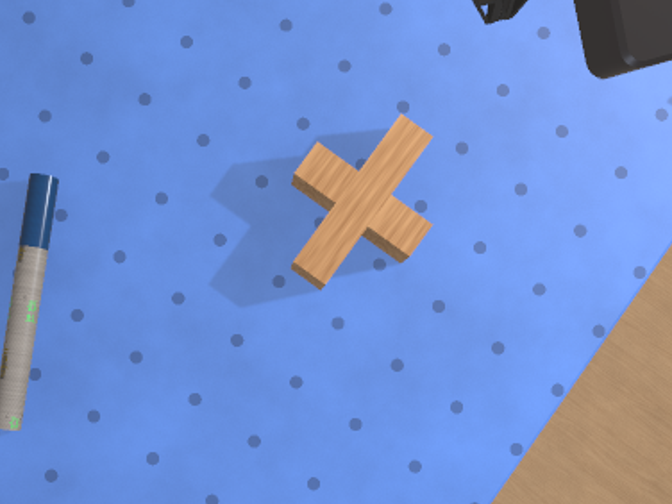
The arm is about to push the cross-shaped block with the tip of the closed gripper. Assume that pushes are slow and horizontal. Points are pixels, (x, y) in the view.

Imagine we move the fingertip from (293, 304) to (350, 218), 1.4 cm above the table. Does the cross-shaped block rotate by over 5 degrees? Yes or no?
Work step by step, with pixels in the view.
In the view, it goes mostly up.
The center of mass is at (360, 204).
The push's line passes through the center of mass.
Pushing up, through the center of mass, slides it with almost no turn.
Answer: No
